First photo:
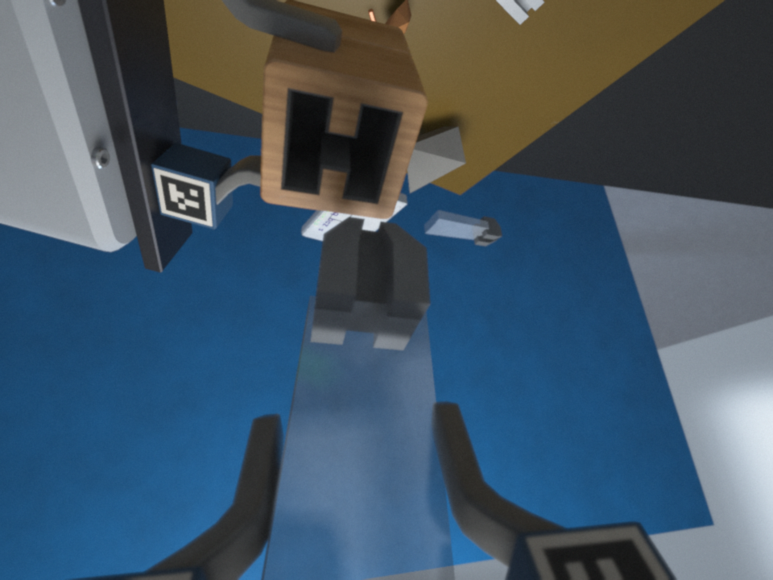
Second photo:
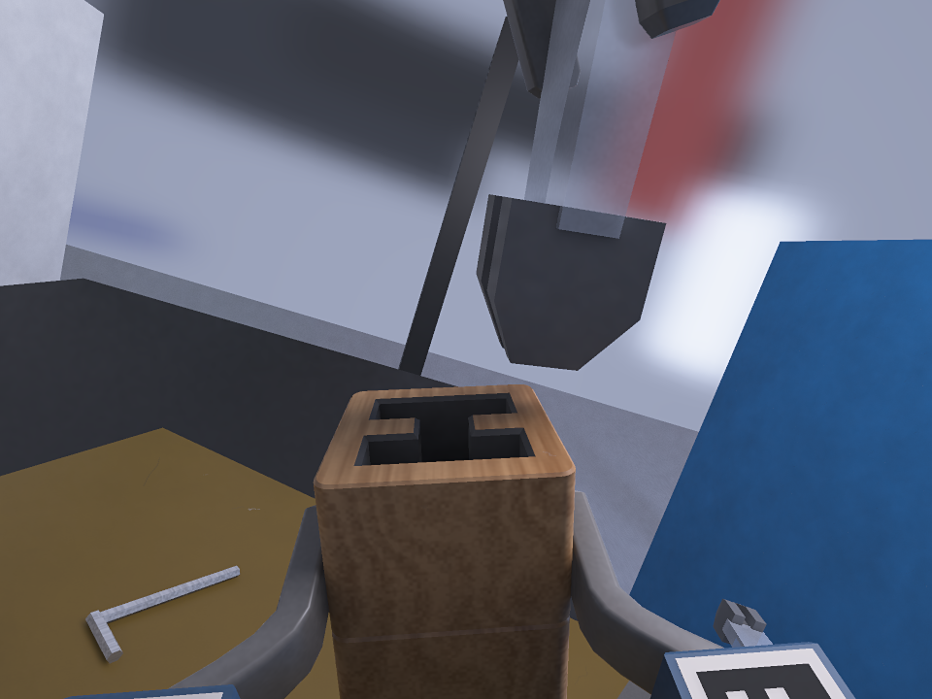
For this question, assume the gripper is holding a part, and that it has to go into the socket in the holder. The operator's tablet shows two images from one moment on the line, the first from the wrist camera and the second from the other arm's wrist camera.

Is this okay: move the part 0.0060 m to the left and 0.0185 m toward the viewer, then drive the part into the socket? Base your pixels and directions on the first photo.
No. Swing the part's rear end 5 degrees to the right and 9 degrees toward the viewer, pivoting on its tip. Turn it 2 degrees clockwise, as seen from its rear end. Then make that move, and slide it straight in.

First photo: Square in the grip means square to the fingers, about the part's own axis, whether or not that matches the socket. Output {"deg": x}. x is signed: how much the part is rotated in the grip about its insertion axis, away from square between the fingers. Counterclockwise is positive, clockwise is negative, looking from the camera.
{"deg": -9}

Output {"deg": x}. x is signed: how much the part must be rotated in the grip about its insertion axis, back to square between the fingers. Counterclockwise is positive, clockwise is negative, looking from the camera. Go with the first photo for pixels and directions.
{"deg": 9}

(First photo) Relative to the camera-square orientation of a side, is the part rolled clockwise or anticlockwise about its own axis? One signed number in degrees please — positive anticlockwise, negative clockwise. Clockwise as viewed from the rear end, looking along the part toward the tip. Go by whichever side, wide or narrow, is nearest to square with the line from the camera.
-9
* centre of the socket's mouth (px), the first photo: (338, 153)
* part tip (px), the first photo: (368, 235)
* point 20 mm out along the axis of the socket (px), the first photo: (339, 205)
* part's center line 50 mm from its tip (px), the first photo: (361, 443)
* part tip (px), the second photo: (536, 355)
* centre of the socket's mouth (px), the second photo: (444, 423)
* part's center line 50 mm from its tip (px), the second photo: (604, 29)
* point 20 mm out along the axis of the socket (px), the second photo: (438, 297)
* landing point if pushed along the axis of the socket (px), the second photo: (535, 395)
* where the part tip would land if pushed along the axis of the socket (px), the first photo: (366, 216)

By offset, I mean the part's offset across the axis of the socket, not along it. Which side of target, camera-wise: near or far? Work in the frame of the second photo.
Far.

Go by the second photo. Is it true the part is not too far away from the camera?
No
